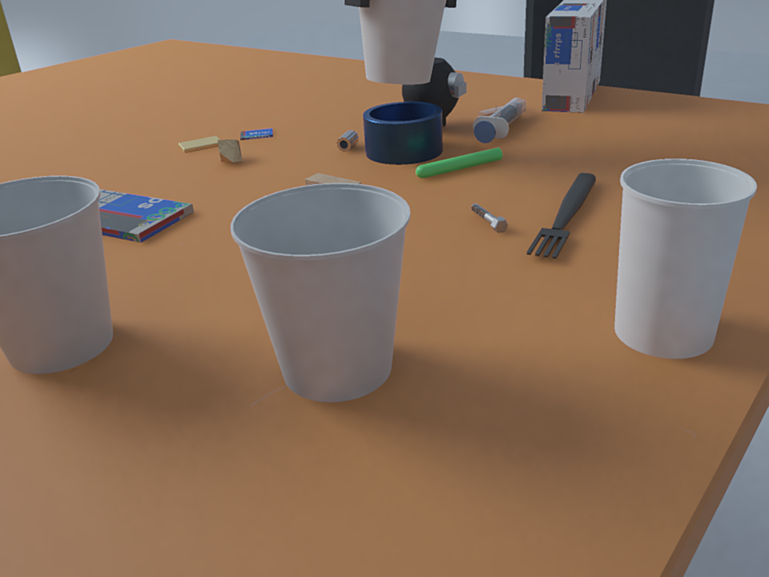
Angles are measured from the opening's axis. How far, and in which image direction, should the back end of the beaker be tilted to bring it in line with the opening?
6° to the left
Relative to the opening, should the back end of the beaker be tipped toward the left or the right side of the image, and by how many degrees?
Toward the left side, 6 degrees
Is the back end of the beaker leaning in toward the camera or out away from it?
away
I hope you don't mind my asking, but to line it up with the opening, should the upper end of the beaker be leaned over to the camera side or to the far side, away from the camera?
Camera side
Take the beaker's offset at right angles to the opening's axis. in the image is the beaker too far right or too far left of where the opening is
too far left
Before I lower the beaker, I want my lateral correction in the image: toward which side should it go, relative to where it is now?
The right.
